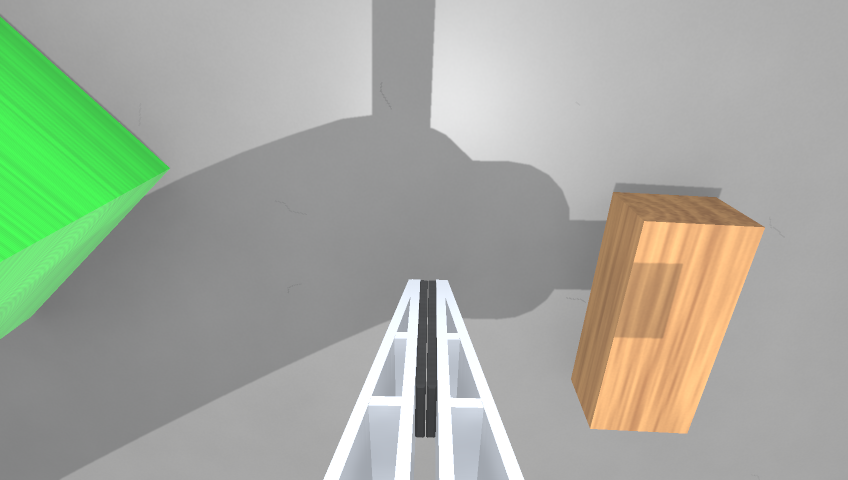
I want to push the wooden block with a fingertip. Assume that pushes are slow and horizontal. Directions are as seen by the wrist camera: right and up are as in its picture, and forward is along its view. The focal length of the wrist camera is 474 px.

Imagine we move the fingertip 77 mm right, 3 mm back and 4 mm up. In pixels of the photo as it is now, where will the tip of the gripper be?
[684, 291]

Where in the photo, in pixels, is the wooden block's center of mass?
[651, 316]

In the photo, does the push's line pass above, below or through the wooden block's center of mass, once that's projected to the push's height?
Above it

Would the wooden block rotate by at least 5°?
Yes.
